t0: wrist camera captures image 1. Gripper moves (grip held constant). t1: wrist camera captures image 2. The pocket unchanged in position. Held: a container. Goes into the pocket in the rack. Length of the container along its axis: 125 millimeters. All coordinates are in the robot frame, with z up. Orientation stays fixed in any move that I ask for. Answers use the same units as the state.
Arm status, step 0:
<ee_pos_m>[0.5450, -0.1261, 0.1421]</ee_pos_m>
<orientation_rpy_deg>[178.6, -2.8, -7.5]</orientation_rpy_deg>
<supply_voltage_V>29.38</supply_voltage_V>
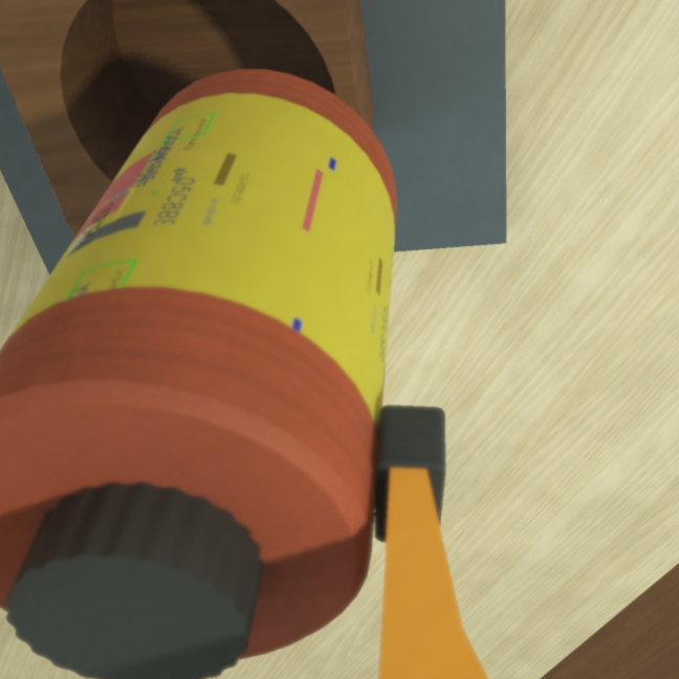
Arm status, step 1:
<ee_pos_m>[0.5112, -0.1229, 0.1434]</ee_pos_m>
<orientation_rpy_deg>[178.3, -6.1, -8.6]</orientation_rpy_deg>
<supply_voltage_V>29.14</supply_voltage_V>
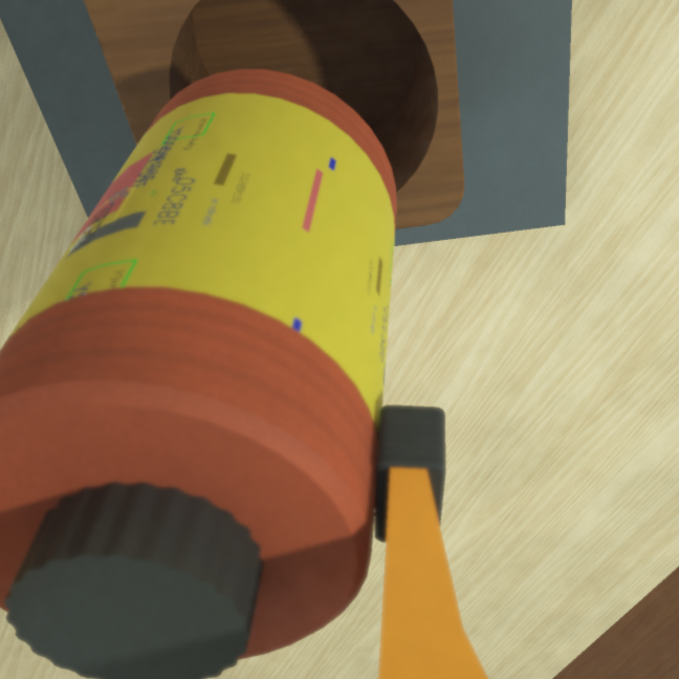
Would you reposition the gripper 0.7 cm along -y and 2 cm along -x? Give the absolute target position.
[0.4912, -0.1299, 0.1434]
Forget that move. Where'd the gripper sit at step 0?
[0.5450, -0.1261, 0.1421]
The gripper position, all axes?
[0.5112, -0.1229, 0.1434]
